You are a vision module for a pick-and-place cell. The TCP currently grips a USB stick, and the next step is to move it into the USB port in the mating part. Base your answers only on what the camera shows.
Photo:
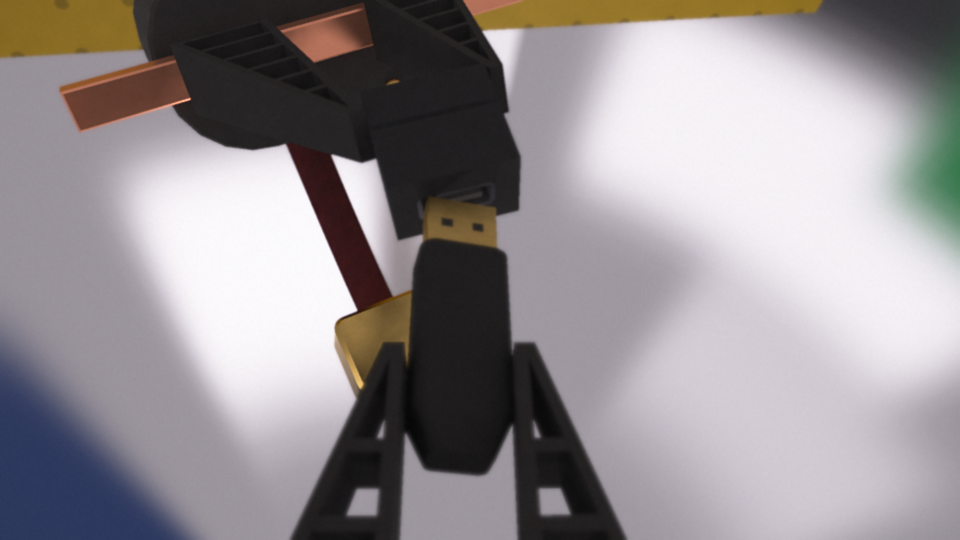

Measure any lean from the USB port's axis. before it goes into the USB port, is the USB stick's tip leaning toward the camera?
no

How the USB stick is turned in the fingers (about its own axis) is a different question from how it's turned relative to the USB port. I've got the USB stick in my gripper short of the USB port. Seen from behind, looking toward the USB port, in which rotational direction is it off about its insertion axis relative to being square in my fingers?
Clockwise

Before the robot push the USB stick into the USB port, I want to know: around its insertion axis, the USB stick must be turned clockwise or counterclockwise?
Counterclockwise

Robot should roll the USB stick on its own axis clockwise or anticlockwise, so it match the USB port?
anticlockwise

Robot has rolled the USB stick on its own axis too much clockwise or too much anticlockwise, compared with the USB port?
clockwise

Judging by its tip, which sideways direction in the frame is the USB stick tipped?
Right
